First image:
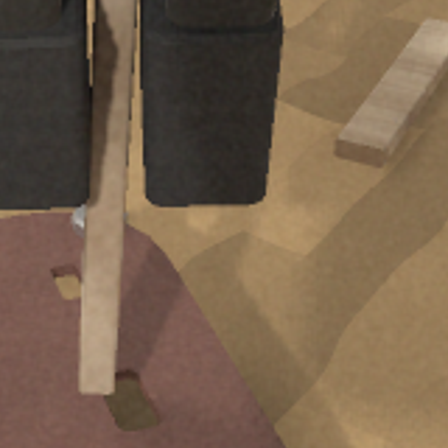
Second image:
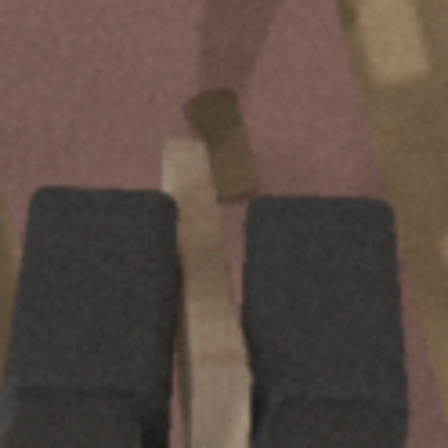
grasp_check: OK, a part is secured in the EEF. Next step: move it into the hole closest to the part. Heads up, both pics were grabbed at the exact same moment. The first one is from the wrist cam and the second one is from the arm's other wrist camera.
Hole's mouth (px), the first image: (128, 398)
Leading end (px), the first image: (96, 365)
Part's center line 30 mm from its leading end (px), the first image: (110, 91)
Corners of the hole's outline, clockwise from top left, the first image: (94, 375), (134, 366), (164, 422), (122, 432)
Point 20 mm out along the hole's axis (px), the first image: (126, 233)
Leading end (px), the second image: (183, 190)
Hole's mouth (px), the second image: (222, 147)
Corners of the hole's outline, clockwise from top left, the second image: (182, 100), (233, 87), (262, 193), (212, 206)
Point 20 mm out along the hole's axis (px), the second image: (221, 218)
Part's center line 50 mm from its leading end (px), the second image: (219, 432)
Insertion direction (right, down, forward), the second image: [0.01, -0.13, 0.99]
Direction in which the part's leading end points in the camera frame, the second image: [-0.06, -0.14, 0.99]
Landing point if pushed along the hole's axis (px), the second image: (184, 170)
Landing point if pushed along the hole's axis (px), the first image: (98, 412)

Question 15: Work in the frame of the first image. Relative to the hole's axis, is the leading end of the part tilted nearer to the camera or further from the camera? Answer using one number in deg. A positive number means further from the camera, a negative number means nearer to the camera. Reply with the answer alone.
0.2

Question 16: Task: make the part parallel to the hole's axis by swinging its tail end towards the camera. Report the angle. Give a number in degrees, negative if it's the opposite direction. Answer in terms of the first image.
-0.2

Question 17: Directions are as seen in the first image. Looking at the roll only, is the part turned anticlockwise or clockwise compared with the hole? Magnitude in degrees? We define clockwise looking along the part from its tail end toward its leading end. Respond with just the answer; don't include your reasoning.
Clockwise, 17.1 degrees

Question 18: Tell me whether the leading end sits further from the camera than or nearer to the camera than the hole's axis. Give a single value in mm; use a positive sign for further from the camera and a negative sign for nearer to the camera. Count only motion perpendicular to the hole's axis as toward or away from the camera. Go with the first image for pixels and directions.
-2.0

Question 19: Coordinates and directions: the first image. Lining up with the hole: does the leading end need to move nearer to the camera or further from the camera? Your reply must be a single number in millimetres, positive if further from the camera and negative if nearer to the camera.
2.0

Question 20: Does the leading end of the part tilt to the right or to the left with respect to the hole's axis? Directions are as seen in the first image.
Left

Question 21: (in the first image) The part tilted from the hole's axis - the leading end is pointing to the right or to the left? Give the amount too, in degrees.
Left, 3.7 degrees

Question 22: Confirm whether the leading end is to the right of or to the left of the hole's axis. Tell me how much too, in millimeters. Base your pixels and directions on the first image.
Left, 3.1 mm

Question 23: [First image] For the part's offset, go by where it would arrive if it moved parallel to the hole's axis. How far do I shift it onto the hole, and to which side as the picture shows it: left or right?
3.1 mm to the right

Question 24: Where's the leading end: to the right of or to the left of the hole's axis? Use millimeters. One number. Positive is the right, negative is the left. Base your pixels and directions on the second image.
-3.0
